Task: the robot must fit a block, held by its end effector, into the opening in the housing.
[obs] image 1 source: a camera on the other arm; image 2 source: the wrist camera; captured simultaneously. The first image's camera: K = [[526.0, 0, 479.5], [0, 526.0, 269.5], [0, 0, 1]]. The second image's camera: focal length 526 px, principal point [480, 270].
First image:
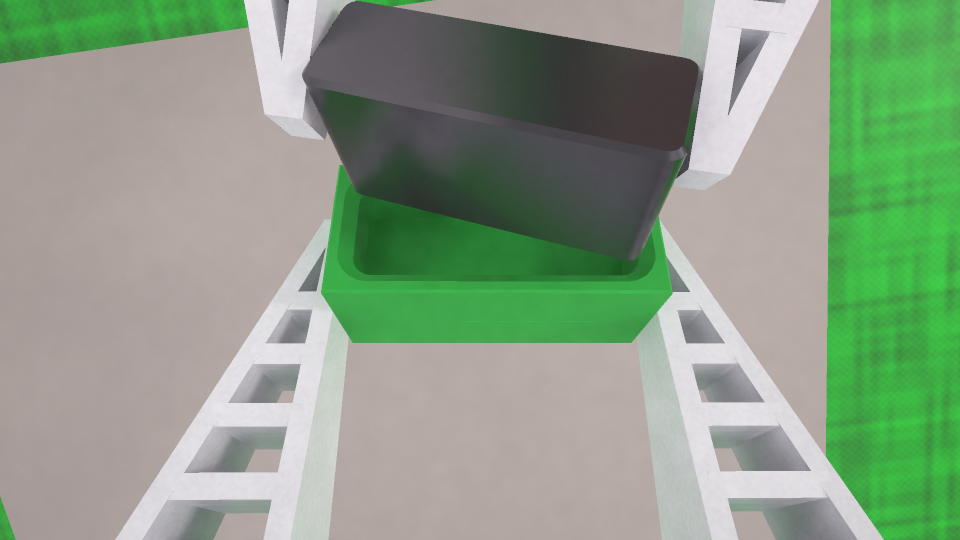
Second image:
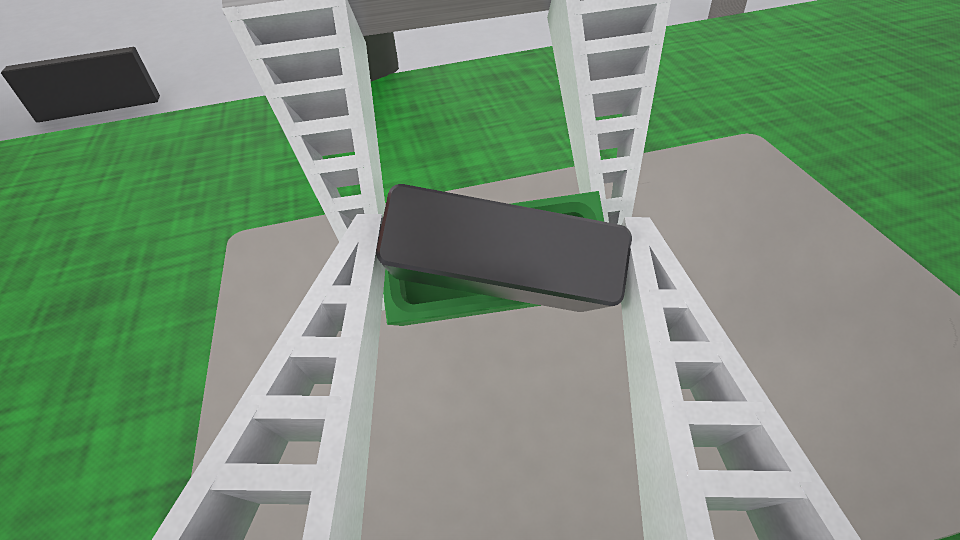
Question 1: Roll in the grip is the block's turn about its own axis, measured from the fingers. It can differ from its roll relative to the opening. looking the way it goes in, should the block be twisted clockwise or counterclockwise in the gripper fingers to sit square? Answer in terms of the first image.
counterclockwise

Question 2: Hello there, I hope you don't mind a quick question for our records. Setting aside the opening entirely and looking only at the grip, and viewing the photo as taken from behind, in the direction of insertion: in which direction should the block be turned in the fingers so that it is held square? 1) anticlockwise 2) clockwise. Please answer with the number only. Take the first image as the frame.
1

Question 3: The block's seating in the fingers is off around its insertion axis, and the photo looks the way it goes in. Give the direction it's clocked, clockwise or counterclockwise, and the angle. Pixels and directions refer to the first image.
clockwise, 9°

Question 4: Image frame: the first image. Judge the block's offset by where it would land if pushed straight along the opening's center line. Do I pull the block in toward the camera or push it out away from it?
Pull it in toward the camera, 2.3 mm.

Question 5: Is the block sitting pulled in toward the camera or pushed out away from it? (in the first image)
Pushed out away from the camera, 2.3 mm.

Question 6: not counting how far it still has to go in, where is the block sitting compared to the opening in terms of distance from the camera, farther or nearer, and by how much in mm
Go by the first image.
farther, 2.3 mm

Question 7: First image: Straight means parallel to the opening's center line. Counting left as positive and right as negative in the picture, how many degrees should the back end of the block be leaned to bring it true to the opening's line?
-4°

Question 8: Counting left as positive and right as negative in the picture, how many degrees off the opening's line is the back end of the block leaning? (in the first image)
4°

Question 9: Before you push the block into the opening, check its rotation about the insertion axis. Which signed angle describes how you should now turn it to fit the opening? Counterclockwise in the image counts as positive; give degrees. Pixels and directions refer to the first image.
+18°

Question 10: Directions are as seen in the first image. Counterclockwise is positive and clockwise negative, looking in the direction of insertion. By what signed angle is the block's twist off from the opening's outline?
-18°

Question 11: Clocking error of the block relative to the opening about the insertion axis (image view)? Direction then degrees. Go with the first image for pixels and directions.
CW 18 deg
